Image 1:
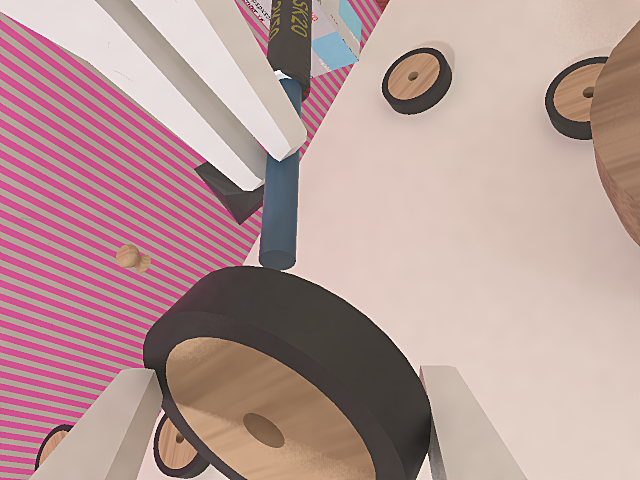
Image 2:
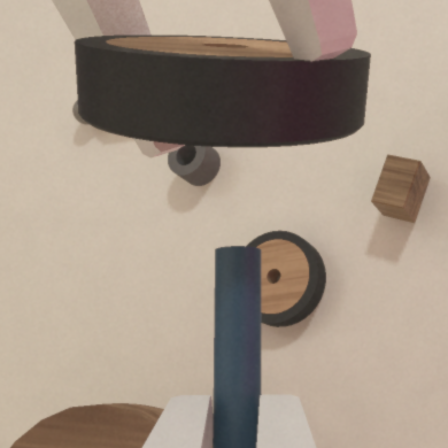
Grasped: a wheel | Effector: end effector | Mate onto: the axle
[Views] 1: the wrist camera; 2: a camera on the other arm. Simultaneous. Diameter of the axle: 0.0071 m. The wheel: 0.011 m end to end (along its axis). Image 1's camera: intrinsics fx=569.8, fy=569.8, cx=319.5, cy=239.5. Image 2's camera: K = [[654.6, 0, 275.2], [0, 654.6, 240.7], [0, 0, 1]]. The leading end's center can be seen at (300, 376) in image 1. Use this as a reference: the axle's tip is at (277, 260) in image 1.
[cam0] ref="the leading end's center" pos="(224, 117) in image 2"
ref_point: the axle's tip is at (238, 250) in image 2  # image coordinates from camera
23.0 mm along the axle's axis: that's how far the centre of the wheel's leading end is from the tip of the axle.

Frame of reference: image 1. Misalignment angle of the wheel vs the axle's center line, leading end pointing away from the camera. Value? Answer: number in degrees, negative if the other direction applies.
14
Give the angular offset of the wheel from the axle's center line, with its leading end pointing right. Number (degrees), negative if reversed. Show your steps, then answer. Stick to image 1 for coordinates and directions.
Leading end at (300, 376)
10 mm back along its center line: (268, 423)
If it were straight, that would be at (299, 437)
The difference has a component of 31.0 px left
At about 6.5 px/mm, that's 31.0 / 6.5 = 4.8 mm
Its back end leans asin(4.8 / 10) = 29° that way, so its leading end points right
Answer: 29
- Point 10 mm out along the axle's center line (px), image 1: (274, 307)
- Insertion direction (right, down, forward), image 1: [0.00, -0.81, 0.59]
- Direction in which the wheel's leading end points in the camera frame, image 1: [0.47, -0.55, 0.70]
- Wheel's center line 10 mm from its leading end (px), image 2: (225, 55)
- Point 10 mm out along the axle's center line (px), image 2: (238, 186)
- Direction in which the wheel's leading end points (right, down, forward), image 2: [-0.05, 0.94, 0.35]
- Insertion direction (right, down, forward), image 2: [0.01, 0.98, -0.19]
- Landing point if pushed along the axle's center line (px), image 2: (222, 254)
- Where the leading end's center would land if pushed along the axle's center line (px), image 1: (303, 261)
